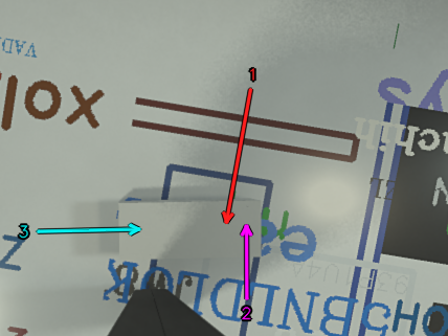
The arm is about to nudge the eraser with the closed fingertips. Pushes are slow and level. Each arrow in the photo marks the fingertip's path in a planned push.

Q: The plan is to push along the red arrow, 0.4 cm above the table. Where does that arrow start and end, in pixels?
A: From (250, 89) to (226, 221)

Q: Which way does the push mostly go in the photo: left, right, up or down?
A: down

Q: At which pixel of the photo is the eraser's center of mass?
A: (187, 227)

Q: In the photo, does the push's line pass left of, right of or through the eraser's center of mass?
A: Right of it

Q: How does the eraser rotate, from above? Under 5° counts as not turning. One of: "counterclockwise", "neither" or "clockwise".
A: clockwise
